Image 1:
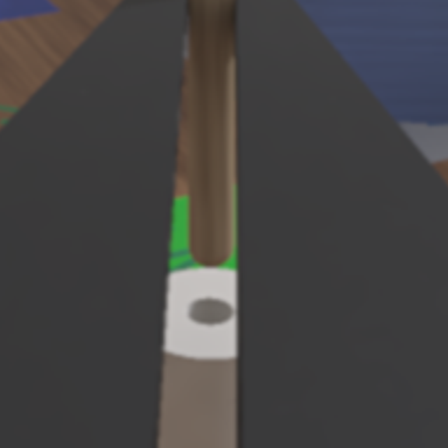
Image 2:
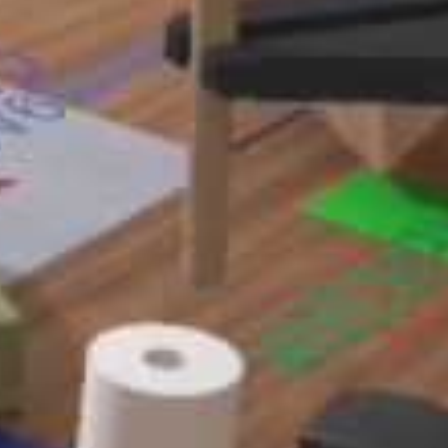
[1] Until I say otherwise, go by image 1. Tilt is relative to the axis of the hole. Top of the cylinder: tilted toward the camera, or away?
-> Away
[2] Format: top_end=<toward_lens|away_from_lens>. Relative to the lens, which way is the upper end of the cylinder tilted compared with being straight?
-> top_end=away_from_lens
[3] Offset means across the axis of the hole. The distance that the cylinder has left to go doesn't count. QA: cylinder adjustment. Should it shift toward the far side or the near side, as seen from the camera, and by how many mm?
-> Far side, 4.1 mm
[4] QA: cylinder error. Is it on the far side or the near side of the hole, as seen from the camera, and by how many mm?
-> Near side, 4.1 mm
